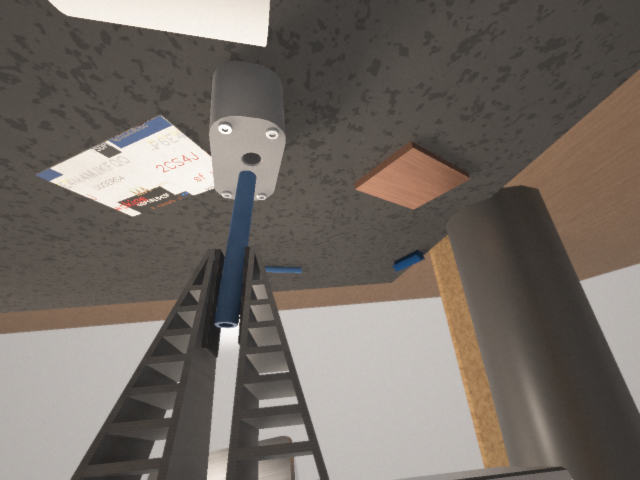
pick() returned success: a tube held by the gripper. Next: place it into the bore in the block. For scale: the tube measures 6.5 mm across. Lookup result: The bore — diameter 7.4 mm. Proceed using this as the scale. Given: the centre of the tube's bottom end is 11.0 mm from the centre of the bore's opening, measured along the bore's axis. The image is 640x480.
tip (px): (247,176)
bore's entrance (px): (251,159)
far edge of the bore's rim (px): (251,165)
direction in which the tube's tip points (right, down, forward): [-0.02, -0.85, 0.53]
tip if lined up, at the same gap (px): (252,182)
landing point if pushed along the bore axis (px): (247,152)
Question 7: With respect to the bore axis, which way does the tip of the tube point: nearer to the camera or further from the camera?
further
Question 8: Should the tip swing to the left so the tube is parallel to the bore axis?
yes
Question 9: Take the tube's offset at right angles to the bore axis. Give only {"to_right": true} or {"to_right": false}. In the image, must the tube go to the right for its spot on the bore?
{"to_right": true}
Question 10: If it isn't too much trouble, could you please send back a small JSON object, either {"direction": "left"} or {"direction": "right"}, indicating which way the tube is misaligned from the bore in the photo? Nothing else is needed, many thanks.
{"direction": "left"}
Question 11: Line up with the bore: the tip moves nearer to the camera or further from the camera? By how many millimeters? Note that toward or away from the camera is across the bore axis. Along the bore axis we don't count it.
further, 4.0 mm
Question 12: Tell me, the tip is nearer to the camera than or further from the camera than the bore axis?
nearer
